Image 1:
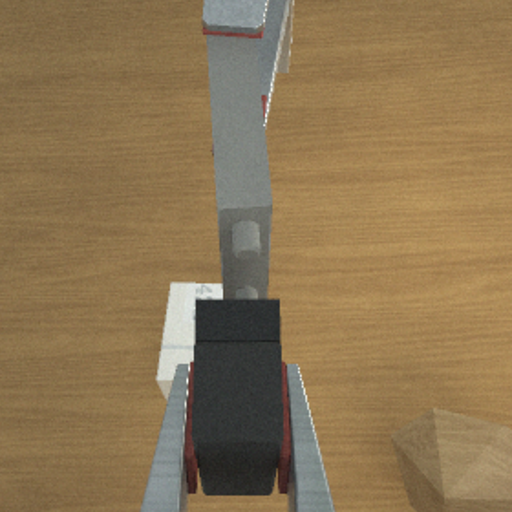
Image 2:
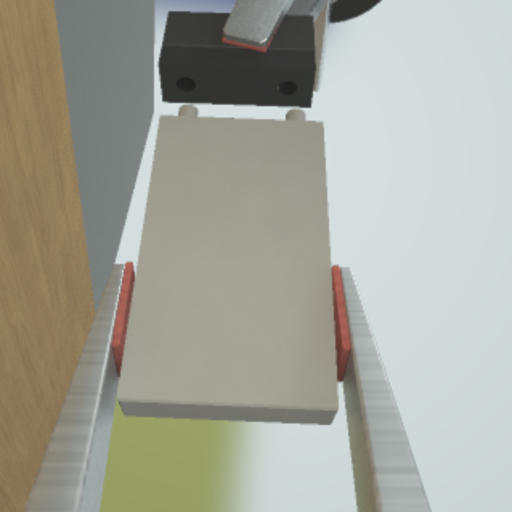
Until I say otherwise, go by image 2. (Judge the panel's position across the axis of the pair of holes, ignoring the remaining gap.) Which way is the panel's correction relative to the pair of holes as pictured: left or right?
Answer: Left

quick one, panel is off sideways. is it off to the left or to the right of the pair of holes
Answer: to the right

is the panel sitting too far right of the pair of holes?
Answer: yes

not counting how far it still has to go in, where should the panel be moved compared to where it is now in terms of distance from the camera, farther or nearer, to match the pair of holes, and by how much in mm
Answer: farther, 2 mm

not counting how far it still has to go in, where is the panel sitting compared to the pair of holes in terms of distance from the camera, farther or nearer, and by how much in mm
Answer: nearer, 2 mm

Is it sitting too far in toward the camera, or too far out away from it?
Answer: Too far in toward the camera

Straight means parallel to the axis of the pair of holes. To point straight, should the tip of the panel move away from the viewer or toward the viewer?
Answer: away

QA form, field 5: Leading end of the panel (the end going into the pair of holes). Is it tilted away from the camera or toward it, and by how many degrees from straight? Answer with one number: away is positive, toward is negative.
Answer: -4°
